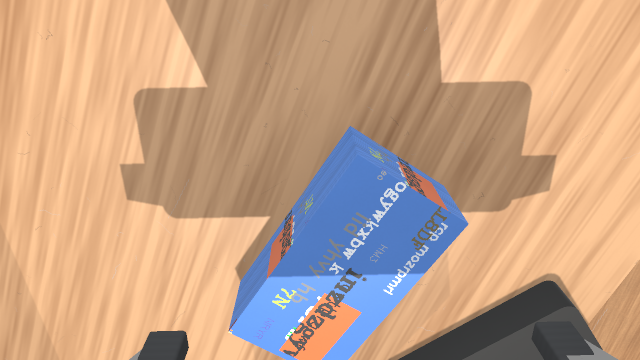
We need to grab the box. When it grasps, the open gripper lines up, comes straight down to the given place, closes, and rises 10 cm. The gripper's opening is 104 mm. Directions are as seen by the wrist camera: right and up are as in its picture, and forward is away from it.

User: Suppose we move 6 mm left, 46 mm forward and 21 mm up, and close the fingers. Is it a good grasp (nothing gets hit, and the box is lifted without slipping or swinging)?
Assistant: Yes
